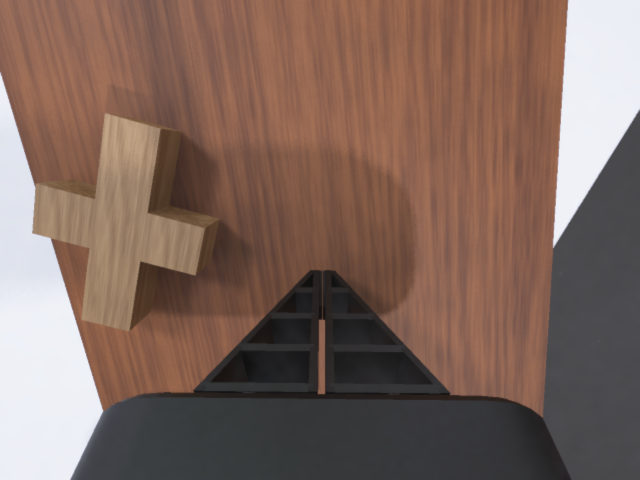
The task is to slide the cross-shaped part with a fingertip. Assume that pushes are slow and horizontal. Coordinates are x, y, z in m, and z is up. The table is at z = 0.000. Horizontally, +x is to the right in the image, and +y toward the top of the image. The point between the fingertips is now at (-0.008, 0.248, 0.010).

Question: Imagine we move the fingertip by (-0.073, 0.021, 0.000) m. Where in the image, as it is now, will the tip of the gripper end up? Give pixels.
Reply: (135, 227)

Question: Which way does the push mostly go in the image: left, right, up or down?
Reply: left

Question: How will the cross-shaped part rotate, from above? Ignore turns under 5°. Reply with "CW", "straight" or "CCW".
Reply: straight

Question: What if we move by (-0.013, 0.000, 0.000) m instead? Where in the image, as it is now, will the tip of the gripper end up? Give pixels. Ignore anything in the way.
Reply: (289, 277)

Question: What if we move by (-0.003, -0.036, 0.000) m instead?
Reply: (314, 356)

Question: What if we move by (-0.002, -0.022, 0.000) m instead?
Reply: (318, 326)

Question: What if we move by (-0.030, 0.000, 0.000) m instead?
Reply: (248, 277)
